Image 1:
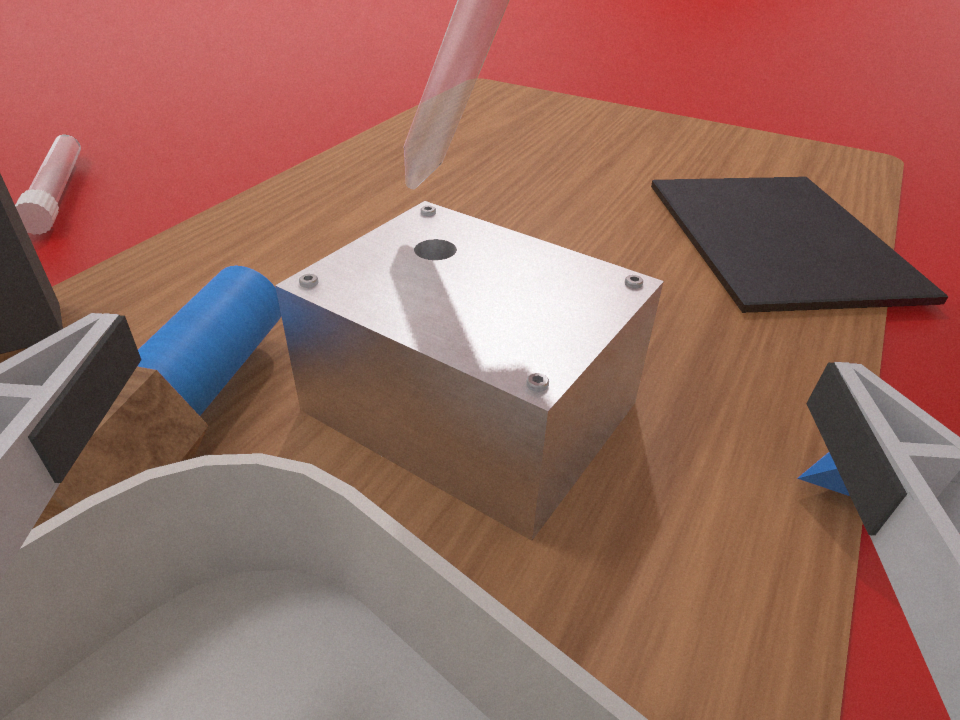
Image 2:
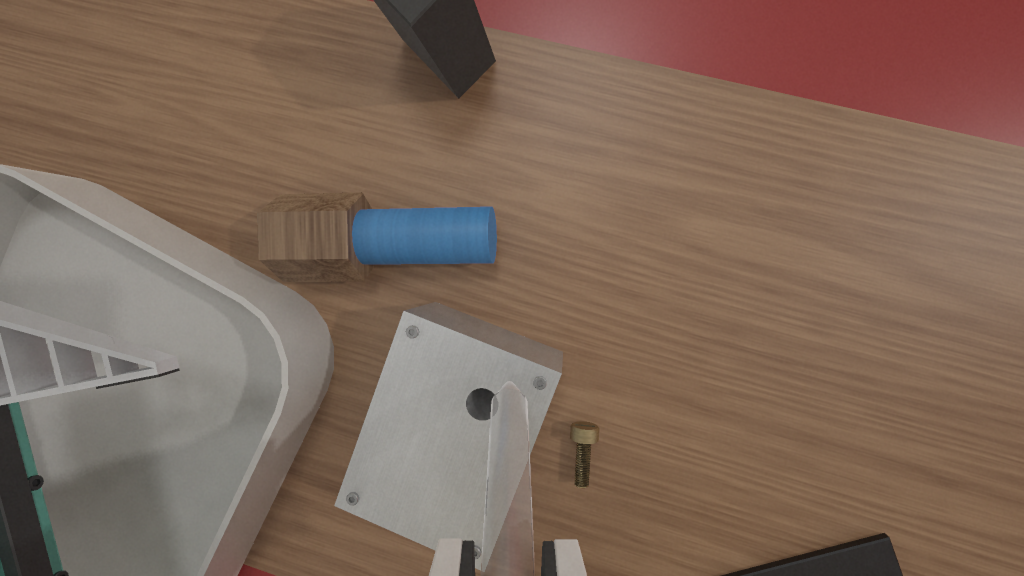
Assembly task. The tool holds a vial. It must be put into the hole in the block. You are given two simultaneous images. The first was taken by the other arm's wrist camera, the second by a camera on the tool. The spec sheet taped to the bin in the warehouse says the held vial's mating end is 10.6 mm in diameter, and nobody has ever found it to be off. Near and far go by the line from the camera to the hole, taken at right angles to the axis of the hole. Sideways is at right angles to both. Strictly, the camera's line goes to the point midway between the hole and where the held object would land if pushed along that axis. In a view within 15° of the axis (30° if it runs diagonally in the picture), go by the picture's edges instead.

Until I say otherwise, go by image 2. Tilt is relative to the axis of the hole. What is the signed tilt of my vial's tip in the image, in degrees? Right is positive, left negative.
-15.7°

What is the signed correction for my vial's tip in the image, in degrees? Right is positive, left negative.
15.7°

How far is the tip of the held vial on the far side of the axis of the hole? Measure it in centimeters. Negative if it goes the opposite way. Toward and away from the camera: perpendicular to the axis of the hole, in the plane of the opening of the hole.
-1.37

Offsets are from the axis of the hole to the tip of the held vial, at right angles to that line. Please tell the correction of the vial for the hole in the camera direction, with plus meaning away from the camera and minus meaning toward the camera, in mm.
+13.7 mm

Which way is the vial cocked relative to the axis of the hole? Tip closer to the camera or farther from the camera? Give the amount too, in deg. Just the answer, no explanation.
Closer, 16.0°
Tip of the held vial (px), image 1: [410, 186]
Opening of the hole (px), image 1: [435, 249]
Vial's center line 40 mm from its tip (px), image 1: [470, 33]
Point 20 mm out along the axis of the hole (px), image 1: [433, 175]
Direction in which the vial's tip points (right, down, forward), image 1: [-0.40, 0.72, 0.56]
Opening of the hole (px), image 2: [482, 404]
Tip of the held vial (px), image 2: [509, 384]
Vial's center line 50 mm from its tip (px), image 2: [508, 520]
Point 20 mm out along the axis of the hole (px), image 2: [470, 423]
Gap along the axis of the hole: 1.14 cm
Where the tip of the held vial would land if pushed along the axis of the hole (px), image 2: [513, 376]
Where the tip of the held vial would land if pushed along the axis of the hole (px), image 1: [412, 226]

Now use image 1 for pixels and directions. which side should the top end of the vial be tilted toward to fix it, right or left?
left

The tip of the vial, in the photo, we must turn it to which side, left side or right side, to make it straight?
right

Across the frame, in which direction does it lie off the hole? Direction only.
left

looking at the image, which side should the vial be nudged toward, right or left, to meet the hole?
right
